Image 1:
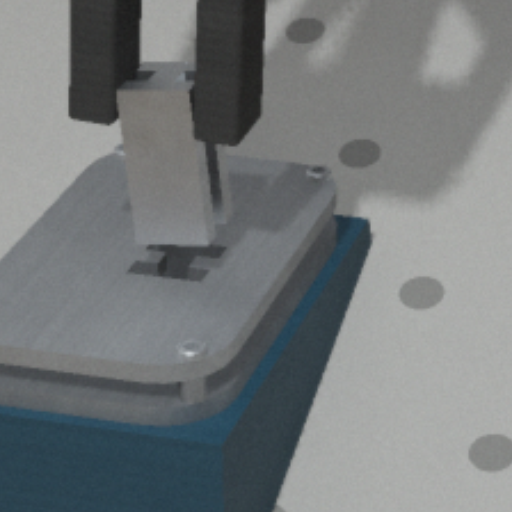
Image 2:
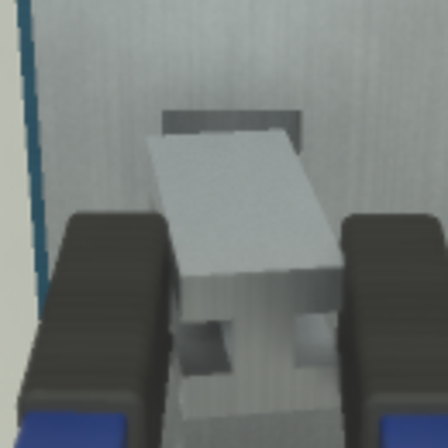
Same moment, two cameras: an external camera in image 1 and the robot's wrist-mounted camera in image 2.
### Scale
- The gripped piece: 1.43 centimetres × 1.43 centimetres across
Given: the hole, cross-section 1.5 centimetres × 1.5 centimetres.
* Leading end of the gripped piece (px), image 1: (185, 228)
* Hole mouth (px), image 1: (177, 259)
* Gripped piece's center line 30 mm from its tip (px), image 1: (166, 81)
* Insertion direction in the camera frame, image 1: [-0.01, 0.95, 0.33]
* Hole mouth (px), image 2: (231, 175)
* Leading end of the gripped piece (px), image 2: (216, 196)
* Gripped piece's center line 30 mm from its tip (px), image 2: (262, 338)
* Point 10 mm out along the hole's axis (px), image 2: (236, 213)
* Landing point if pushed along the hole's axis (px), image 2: (213, 170)
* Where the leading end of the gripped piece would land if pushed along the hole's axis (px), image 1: (186, 262)
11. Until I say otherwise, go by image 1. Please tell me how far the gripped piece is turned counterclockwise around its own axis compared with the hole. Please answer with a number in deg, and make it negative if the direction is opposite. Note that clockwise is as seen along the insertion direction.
0.3
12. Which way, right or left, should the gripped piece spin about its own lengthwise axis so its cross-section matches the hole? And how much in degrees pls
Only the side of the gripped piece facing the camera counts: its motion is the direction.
Left, 0.3 degrees
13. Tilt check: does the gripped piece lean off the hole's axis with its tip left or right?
Right
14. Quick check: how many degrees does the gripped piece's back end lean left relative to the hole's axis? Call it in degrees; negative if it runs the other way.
5.1
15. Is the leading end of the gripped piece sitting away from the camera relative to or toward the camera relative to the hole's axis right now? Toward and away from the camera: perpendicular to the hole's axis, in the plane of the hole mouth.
Toward
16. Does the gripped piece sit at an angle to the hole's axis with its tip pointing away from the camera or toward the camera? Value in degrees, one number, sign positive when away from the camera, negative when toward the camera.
-2.8
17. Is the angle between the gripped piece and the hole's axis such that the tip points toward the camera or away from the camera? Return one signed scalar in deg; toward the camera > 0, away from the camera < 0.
2.8
